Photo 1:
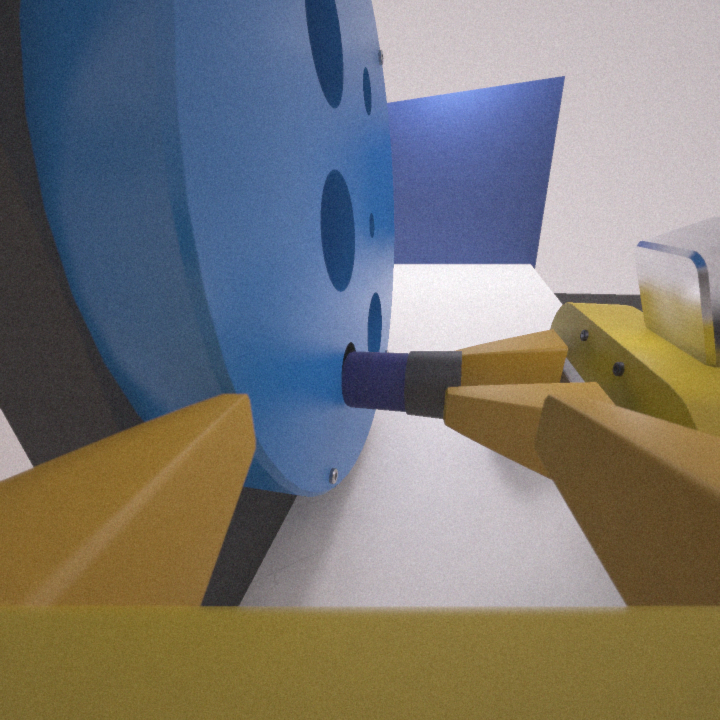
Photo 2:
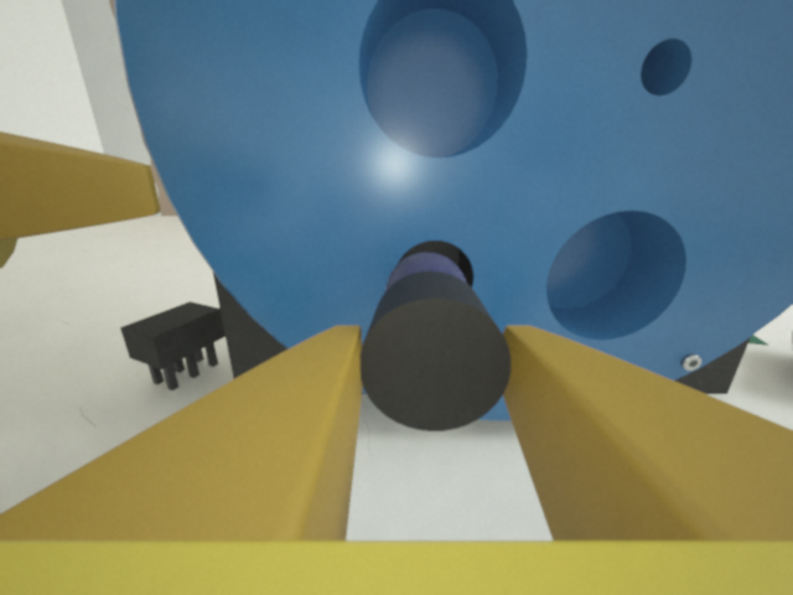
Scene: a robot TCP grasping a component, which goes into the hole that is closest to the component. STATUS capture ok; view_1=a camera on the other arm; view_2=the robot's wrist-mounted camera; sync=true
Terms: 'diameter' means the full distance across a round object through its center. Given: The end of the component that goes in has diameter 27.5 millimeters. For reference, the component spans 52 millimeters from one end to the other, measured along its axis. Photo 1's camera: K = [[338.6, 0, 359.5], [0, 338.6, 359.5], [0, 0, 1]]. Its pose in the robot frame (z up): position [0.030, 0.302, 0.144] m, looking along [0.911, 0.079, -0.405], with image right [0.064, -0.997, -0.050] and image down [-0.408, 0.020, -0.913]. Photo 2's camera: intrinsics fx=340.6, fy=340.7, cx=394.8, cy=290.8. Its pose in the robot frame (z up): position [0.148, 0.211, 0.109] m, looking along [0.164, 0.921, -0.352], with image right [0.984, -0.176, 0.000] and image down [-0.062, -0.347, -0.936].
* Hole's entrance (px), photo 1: x=349, y=370
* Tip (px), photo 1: x=350, y=379
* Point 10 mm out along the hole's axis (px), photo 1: x=369, y=371
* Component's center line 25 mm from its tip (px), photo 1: x=401, y=382
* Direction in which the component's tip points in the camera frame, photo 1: [-0.95, -0.04, 0.30]
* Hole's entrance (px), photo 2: x=433, y=279
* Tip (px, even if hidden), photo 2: x=425, y=290
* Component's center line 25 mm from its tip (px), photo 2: x=428, y=318
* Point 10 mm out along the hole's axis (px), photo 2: x=436, y=289
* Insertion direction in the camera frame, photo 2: [0.00, -0.35, 0.94]
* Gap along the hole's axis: 0.9 mm
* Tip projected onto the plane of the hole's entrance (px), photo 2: x=425, y=289
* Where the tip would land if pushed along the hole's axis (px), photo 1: x=348, y=378
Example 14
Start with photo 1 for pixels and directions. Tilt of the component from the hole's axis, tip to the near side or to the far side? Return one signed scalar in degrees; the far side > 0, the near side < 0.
3
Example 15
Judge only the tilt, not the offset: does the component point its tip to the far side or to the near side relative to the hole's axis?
Far side
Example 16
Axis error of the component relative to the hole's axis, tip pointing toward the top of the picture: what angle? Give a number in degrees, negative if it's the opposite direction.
0
